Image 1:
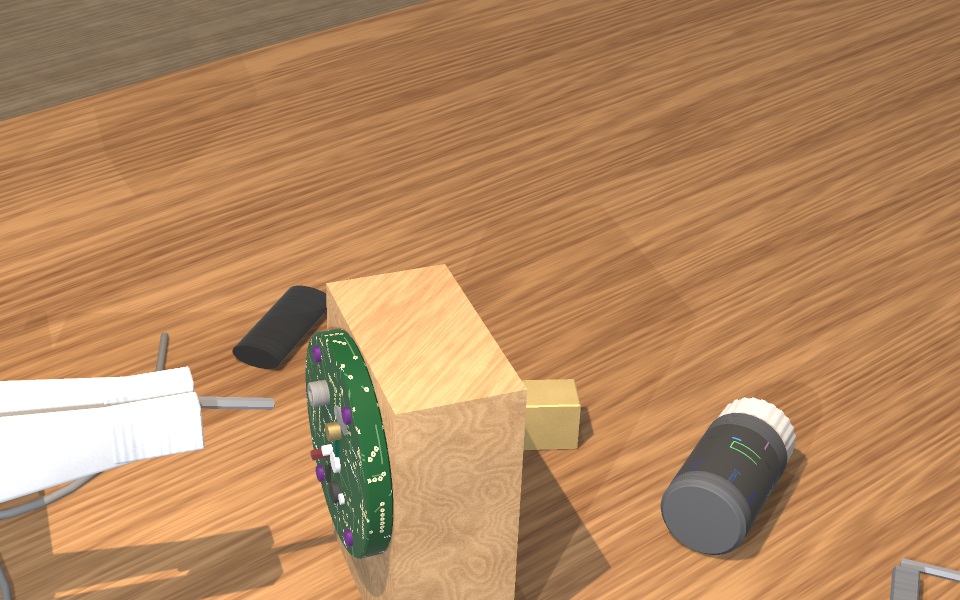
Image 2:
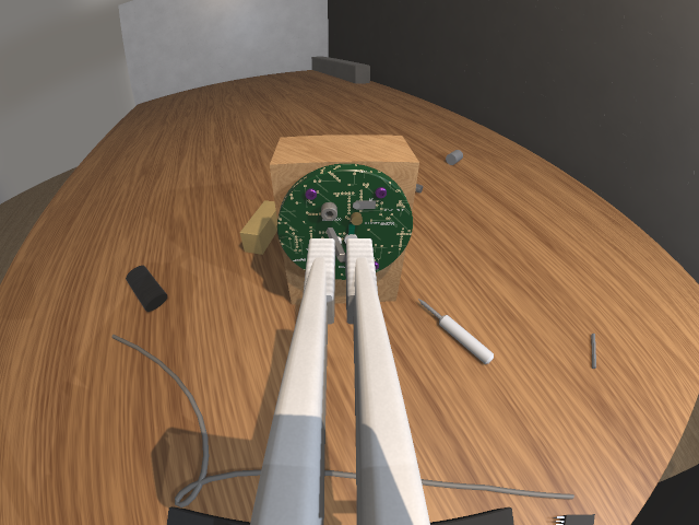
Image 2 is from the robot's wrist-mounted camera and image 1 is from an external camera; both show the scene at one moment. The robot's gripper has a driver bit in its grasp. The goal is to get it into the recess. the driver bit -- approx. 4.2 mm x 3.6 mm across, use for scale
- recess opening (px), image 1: [310, 395]
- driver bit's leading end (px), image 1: [272, 403]
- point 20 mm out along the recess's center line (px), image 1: [254, 405]
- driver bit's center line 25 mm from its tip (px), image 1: [206, 402]
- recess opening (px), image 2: [329, 214]
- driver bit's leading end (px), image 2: [330, 230]
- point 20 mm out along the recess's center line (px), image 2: [329, 237]
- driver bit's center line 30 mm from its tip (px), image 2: [339, 252]
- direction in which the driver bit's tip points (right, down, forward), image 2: [-0.16, -0.39, 0.91]
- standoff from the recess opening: 14 mm
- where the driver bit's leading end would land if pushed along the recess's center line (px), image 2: [329, 215]
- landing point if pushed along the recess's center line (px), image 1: [310, 396]
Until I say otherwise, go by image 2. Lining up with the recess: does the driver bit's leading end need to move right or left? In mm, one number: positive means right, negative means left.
0
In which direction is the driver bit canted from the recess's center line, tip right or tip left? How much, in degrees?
left, 7°
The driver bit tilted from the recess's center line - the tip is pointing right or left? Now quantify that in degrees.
left, 7°
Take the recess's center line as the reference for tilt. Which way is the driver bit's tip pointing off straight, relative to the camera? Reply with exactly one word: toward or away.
away
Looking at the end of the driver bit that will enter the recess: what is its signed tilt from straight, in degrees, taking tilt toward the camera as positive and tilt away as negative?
-19°
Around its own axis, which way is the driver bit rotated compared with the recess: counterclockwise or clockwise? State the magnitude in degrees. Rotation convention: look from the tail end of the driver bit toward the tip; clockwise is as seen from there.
Can't tell exactly from this view: probably between 23° clockwise and 9° counterclockwise. A closer look or another angle would help.
